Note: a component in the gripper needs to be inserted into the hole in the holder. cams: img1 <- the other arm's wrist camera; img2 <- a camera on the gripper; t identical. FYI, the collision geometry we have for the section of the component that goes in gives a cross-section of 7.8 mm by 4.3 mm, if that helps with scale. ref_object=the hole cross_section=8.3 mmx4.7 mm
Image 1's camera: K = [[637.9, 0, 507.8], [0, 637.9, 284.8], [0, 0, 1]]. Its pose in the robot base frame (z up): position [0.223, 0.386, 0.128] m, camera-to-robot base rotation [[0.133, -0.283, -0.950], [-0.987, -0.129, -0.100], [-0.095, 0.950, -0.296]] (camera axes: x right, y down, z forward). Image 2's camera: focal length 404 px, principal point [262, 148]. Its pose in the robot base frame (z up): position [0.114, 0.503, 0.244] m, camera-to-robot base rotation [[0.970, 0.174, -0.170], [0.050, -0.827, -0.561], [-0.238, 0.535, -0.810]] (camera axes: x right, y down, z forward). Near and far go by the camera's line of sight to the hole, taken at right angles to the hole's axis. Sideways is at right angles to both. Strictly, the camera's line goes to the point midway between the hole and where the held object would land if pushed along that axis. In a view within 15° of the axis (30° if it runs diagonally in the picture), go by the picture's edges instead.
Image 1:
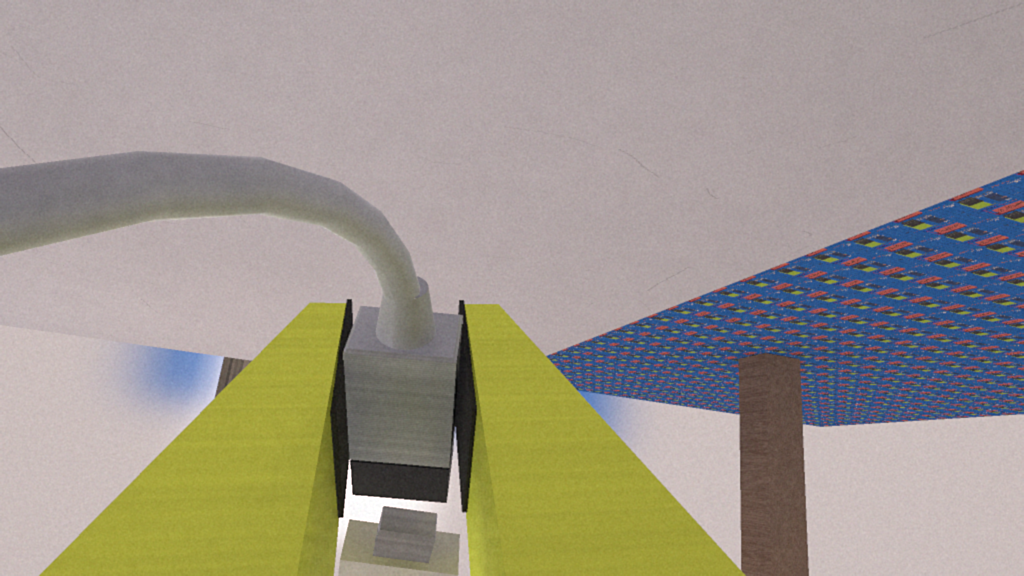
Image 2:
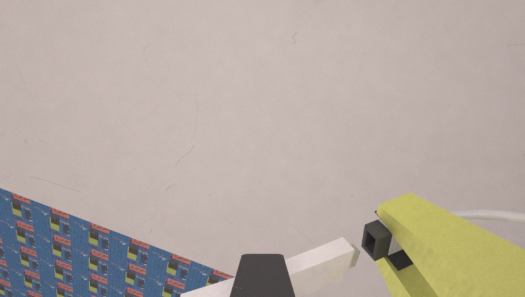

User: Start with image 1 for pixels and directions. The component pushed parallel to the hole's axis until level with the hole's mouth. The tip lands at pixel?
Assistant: [409, 482]
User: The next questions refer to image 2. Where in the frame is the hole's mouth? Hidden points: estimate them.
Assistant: [369, 242]
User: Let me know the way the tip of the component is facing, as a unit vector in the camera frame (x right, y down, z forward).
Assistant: [0.86, -0.17, 0.47]
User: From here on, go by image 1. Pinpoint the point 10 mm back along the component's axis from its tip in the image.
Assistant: [397, 566]
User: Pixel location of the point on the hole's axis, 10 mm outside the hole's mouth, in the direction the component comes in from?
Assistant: [404, 519]
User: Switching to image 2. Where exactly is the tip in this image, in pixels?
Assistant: [354, 254]
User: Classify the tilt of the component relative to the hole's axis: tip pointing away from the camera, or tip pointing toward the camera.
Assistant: away
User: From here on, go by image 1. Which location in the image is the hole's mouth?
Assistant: [404, 472]
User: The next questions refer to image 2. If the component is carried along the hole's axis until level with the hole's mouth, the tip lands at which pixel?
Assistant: [371, 247]
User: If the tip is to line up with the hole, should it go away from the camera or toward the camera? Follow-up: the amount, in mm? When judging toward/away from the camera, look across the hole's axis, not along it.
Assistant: away, 0.2 mm
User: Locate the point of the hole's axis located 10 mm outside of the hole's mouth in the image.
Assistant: [348, 251]
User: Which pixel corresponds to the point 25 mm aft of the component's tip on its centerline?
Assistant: [299, 275]
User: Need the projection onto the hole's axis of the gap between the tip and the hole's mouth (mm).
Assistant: 8.1 mm
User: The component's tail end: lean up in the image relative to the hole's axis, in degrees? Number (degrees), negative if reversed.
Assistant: 1.2
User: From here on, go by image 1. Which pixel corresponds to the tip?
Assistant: [409, 521]
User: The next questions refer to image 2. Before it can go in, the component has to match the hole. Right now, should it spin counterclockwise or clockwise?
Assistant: counterclockwise
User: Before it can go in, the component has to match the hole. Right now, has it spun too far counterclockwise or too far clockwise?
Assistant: clockwise
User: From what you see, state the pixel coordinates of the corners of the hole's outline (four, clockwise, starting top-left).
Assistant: [367, 231], [374, 239], [372, 254], [364, 246]
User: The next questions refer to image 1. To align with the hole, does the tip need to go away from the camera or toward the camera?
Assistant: away
